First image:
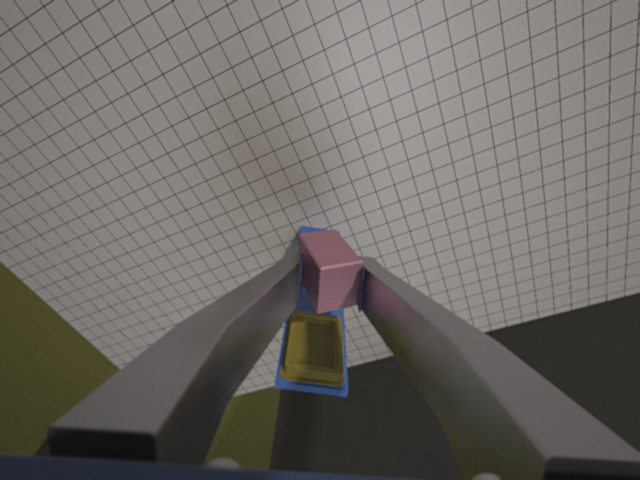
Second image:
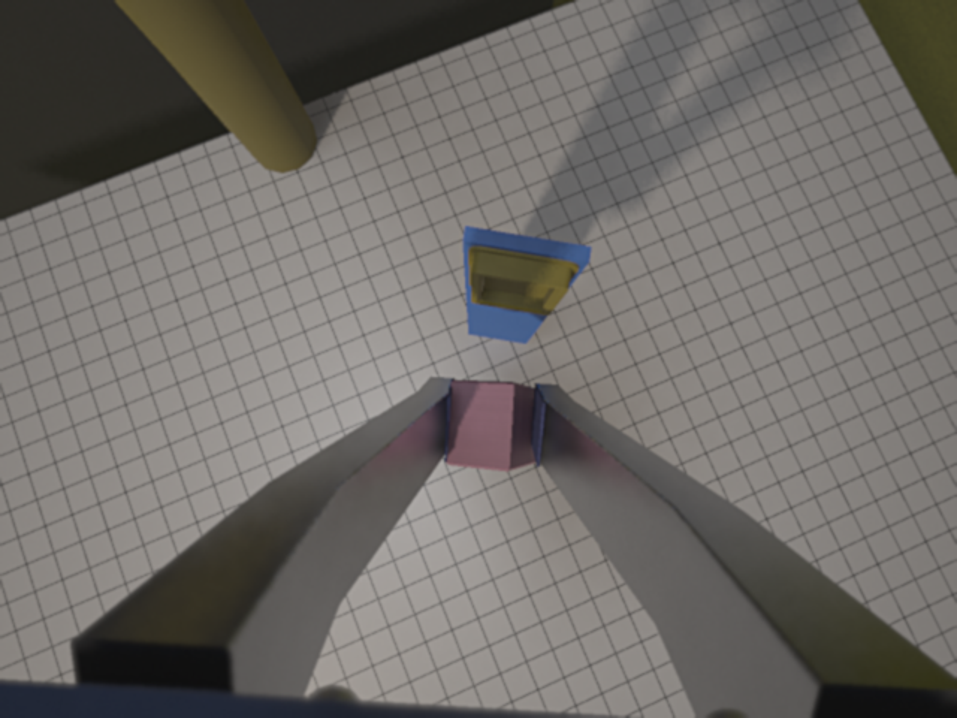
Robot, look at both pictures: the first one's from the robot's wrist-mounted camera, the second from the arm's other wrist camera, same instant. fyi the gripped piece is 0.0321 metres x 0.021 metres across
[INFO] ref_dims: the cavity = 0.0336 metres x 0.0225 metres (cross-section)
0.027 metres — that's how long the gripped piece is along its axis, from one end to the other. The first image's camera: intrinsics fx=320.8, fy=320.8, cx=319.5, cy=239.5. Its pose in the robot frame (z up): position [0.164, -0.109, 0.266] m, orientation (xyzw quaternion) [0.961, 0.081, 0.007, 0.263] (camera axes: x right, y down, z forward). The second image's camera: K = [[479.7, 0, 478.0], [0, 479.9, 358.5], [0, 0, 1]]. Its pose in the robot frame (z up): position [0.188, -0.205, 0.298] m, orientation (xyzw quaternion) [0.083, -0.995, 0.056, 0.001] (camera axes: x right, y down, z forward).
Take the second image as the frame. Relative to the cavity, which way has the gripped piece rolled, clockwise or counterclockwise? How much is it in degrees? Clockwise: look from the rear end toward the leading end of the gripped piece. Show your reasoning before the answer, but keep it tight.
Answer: Across its leading end, its midline runs from [472, 383] to [525, 385]
Matched to the cavity, that would run from [470, 382] to [526, 385]
So it's rolled about 22° counterclockwise
=> Counterclockwise, 22°
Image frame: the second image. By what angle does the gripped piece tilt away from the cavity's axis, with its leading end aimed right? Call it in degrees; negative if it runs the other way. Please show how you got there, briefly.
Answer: Leading end at [498, 384]
20 mm back along its center line: [495, 443]
If it were straight, that would be at [489, 442]
The difference has a component of 6.2 px right
At about 2.97 px/mm, that's 6.2 / 2.97 = 2.1 mm
Its rear end leans asin(2.1 / 20) = 6° that way, so its leading end points left
=> -6
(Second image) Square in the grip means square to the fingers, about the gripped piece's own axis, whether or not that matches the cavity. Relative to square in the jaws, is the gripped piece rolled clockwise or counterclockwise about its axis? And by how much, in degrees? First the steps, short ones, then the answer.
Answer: Across its leading end, its midline runs from [472, 383] to [525, 385]
Square in the fingers, that would run from [470, 382] to [526, 385]
So it's rolled about 22° counterclockwise
=> Counterclockwise, 22°
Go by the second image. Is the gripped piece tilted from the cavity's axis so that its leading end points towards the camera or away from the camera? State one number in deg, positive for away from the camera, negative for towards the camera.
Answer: 0
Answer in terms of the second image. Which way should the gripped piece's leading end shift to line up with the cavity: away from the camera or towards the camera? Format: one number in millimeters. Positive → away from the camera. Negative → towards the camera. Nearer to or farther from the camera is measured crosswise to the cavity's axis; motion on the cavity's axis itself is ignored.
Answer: -6.7
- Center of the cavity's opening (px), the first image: [315, 338]
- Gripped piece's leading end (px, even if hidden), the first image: [325, 290]
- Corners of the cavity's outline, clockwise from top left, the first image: [298, 314], [335, 319], [336, 367], [292, 361]
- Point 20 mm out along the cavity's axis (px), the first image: [321, 312]
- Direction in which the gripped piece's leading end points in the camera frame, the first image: [-0.06, 0.86, 0.50]
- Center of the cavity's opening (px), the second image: [514, 296]
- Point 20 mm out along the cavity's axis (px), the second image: [505, 355]
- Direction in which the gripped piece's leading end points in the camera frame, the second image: [0.06, -0.99, 0.11]
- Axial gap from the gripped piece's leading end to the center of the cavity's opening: 29.2 mm
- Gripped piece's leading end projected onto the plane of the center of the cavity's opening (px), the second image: [512, 301]
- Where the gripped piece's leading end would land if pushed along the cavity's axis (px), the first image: [316, 329]
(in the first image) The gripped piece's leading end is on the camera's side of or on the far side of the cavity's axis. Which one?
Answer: Far side
